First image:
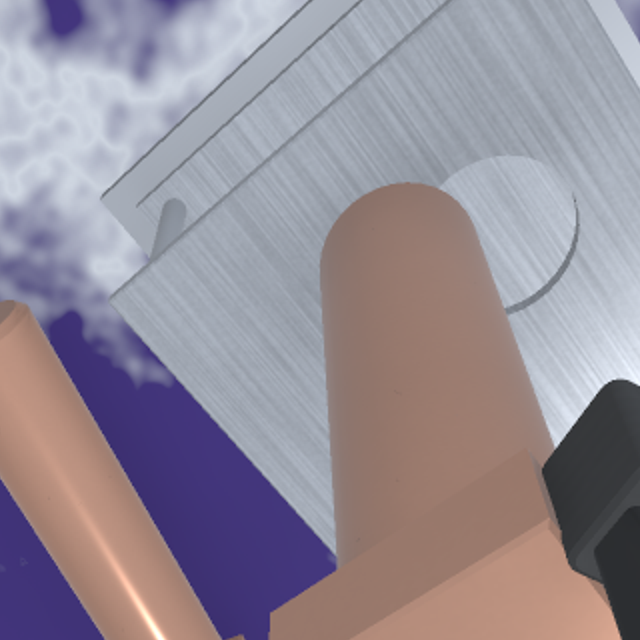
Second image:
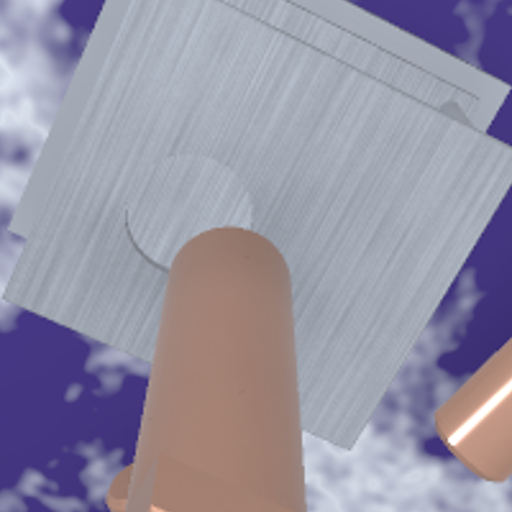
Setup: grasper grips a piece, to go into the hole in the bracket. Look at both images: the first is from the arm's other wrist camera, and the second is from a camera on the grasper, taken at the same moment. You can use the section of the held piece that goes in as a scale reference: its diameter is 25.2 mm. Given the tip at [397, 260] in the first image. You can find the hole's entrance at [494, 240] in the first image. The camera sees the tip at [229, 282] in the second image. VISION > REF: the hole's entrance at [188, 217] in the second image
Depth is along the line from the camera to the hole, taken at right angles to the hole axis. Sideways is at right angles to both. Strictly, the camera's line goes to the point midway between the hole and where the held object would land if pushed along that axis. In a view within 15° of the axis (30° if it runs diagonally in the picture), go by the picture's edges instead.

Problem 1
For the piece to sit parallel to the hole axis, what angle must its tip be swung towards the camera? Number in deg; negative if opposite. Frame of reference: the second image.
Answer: -0.1
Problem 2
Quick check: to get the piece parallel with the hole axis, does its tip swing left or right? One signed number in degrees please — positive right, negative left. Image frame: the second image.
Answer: -1.3
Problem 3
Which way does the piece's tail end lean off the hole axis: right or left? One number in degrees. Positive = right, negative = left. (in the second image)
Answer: -1.3
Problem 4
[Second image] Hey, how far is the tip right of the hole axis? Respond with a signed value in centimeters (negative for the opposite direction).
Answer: +0.9
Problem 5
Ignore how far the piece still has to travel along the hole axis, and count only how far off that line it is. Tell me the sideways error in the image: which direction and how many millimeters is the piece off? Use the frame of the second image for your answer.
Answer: Right, 9 mm
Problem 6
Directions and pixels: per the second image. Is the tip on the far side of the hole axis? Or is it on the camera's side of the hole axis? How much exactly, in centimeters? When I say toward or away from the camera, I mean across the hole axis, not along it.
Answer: Far side, 1.3 cm
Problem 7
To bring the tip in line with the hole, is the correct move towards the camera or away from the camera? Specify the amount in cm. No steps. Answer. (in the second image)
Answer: Towards, 1.3 cm
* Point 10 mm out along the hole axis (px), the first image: [502, 263]
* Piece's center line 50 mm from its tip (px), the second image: [223, 389]
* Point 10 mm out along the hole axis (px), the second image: [187, 233]
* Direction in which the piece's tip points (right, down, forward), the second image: [0.02, -0.43, 0.90]
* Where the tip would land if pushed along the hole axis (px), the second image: [229, 278]
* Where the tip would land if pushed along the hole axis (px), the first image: [396, 255]
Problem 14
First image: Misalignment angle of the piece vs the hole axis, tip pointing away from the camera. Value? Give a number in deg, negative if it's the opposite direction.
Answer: +0.9
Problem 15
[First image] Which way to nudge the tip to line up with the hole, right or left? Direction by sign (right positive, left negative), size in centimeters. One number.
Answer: +1.5
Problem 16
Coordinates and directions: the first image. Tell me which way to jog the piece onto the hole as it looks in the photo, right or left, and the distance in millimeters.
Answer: Right, 15 millimeters
